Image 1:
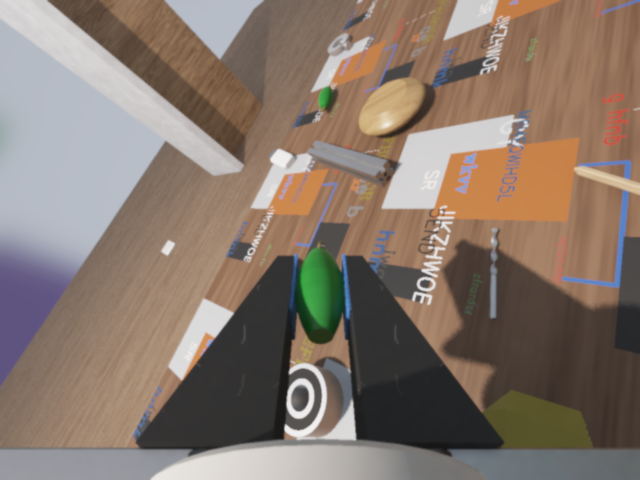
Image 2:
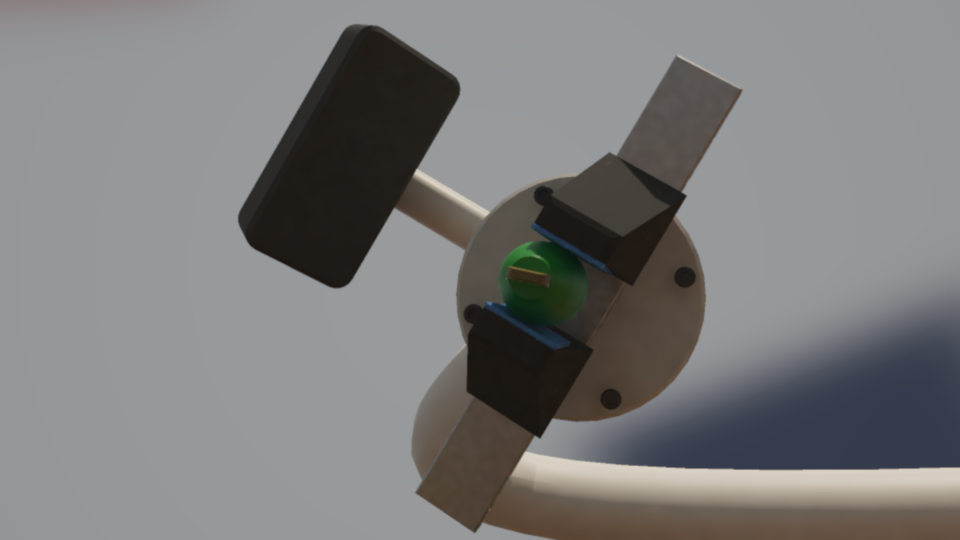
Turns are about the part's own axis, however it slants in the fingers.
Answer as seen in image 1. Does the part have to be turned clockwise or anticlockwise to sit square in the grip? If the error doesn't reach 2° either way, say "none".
anticlockwise

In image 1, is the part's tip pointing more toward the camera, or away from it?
away

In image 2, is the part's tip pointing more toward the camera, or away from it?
toward

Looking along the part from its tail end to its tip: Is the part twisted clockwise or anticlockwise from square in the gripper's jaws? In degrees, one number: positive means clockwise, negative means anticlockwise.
18

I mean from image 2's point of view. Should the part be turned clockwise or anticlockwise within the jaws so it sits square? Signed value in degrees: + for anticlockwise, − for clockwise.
-18

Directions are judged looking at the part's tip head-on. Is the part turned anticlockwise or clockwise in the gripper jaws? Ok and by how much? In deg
18° anticlockwise
